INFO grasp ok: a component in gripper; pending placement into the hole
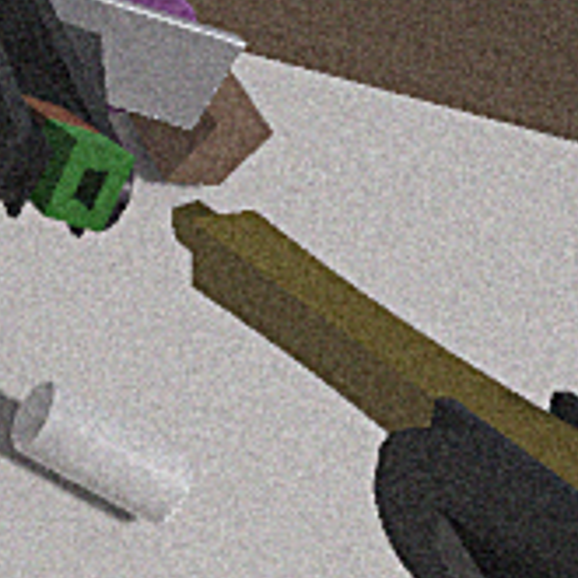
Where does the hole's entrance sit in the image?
[89, 187]
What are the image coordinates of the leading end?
[176, 214]
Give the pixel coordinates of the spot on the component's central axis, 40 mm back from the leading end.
[382, 365]
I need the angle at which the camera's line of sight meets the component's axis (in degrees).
33.3°
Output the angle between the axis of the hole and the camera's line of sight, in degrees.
29.2°
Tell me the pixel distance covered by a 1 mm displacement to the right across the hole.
6.8
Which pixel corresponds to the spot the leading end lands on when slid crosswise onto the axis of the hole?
[147, 234]
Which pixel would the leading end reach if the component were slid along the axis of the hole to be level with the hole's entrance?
[115, 169]
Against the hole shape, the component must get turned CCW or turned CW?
CW
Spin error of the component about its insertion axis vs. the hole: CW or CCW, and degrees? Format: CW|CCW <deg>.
CCW 27.1
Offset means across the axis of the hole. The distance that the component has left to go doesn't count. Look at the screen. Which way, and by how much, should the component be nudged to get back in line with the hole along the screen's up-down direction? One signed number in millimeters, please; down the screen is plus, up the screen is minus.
+2.8 mm
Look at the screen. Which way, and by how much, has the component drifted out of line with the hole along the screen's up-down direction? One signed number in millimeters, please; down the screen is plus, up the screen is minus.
-2.8 mm
